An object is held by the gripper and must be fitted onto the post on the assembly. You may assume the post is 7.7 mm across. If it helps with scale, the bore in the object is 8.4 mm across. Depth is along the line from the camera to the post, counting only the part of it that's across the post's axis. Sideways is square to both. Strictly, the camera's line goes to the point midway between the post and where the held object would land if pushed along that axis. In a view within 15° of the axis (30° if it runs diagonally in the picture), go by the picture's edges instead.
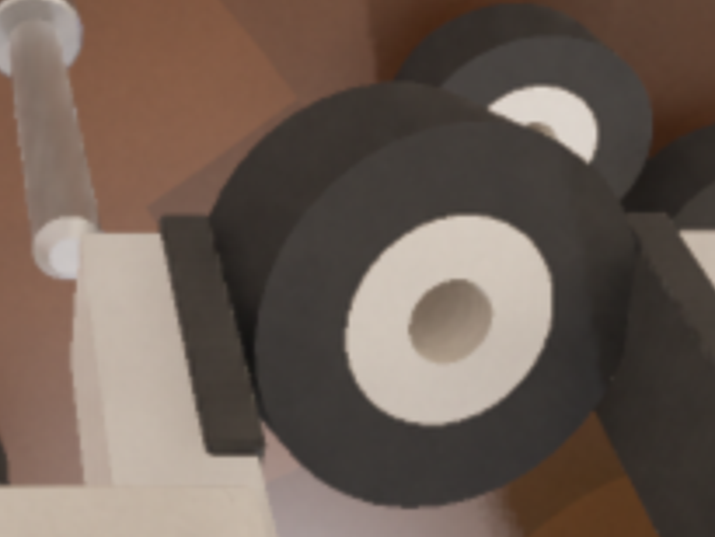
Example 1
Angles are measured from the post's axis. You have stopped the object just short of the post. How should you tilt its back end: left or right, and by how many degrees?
Left, 14.0°
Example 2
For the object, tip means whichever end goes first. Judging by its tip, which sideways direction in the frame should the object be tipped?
Right
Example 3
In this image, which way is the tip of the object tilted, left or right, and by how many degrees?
Left, 14.0 degrees
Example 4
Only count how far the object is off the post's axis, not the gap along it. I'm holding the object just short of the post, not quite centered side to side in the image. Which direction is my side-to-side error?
Rightward.
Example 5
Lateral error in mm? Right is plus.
29 mm
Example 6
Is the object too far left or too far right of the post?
right
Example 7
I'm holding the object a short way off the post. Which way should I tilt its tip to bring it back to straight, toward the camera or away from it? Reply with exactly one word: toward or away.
toward
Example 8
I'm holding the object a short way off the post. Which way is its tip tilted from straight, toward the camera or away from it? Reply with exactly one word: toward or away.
away
